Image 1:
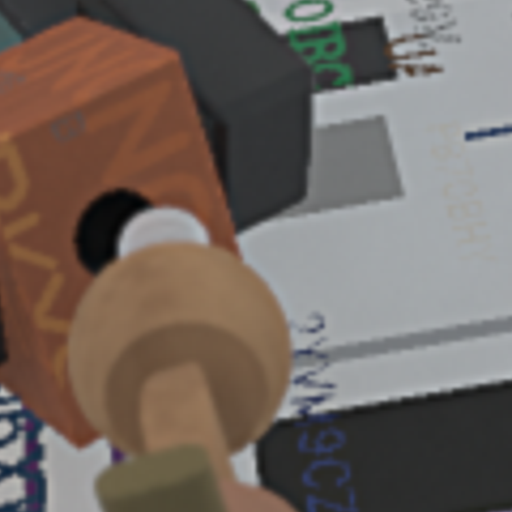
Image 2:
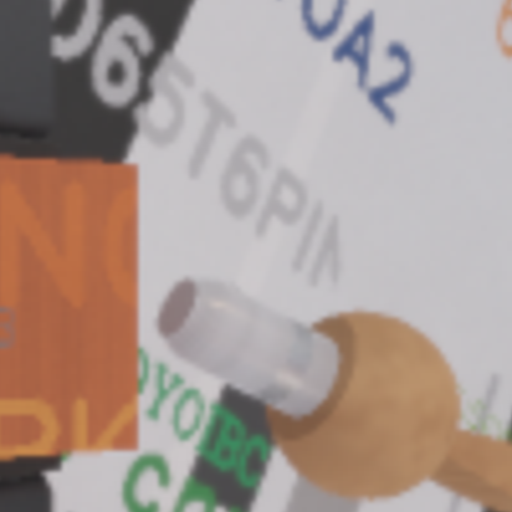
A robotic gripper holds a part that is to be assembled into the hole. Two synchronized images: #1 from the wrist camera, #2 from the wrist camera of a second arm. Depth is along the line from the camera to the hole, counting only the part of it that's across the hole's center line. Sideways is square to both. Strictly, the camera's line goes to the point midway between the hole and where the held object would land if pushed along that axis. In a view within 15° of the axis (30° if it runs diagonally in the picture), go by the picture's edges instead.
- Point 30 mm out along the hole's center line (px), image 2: (349,312)
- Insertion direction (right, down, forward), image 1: [-0.37, -0.37, 0.85]
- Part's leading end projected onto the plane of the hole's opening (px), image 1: (114,212)
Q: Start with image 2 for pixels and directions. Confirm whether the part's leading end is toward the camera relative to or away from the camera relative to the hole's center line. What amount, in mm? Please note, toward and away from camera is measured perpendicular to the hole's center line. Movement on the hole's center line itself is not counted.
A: Toward, 2.2 mm
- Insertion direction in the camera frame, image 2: [-0.81, 0.00, -0.59]
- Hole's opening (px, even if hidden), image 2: (63,312)
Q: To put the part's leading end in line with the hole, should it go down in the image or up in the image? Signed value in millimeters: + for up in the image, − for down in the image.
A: -0.5
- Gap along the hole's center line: 9.8 mm
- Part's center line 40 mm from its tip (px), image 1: (197,470)
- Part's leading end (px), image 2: (176,307)
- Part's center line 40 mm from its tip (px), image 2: (493,473)
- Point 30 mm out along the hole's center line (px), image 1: (280,330)
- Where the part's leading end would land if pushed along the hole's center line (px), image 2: (75,307)
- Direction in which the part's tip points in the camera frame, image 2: [-0.74, -0.42, -0.53]
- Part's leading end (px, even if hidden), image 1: (162,238)
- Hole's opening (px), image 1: (117,234)
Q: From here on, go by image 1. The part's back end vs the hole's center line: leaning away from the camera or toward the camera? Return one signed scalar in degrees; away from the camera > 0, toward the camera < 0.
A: -16
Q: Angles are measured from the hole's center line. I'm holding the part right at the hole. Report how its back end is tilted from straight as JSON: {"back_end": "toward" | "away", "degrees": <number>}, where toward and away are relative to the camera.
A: {"back_end": "toward", "degrees": 16}
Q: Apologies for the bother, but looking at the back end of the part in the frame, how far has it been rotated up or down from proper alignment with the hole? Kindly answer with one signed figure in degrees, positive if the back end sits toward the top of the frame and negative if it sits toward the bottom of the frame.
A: -19°
